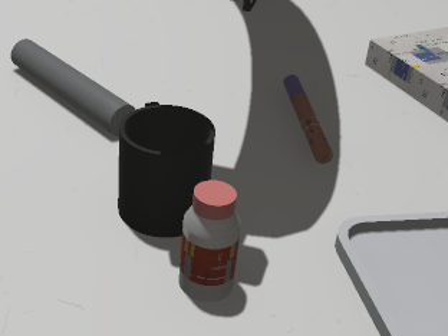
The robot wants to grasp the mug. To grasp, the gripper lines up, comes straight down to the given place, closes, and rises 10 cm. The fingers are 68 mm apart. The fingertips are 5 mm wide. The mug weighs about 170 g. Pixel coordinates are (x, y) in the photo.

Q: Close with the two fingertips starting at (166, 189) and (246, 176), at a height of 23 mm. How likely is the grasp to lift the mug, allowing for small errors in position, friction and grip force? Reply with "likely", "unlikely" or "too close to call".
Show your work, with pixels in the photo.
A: Way in: clear.
The fingers overlap it by 54 mm from their tips.
Width at the pads: 3 mm
Once gripped, the pads press on it head-on.
Weight: about 170 g
Center of mass: (162, 171), 35 mm horizontally from the middle of where it's gripped
The pads can hold that.
Answer: likely
